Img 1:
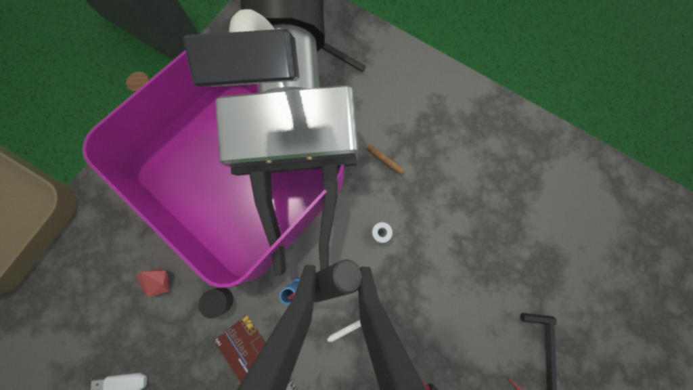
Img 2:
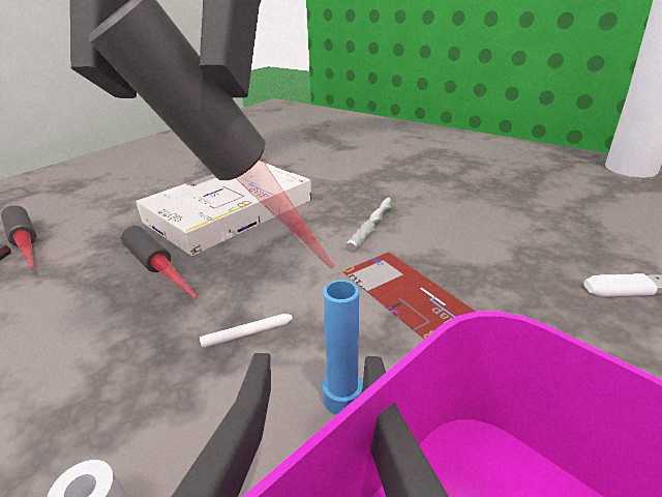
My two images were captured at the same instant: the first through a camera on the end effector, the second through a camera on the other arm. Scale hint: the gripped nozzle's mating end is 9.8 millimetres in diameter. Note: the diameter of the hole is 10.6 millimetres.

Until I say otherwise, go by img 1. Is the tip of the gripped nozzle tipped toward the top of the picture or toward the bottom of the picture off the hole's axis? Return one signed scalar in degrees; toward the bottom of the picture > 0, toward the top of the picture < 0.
13.6
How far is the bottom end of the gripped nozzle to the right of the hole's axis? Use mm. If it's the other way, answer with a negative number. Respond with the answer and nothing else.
3.1
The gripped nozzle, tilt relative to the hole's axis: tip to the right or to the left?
Left
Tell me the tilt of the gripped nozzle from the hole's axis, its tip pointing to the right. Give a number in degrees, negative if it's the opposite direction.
-27.1
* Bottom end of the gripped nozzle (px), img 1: (289, 297)
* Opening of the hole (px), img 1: (287, 295)
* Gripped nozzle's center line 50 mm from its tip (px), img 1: (314, 288)
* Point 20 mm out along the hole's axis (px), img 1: (282, 300)
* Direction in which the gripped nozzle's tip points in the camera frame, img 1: [-0.48, 0.40, 0.78]
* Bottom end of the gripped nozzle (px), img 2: (332, 266)
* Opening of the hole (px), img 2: (341, 290)
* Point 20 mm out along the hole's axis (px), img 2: (340, 243)
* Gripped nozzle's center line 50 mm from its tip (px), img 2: (243, 162)
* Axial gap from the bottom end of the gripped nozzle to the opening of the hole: 10.5 mm
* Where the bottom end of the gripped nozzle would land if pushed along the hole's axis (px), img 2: (332, 290)
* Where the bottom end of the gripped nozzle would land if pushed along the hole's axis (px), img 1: (291, 295)
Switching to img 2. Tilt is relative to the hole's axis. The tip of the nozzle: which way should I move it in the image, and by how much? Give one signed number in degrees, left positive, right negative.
28.2°
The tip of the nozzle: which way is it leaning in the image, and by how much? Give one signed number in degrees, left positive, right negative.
-28.2°
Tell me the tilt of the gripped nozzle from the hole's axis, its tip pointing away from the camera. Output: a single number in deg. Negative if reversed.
13.1
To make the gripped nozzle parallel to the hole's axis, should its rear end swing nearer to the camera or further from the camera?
Further
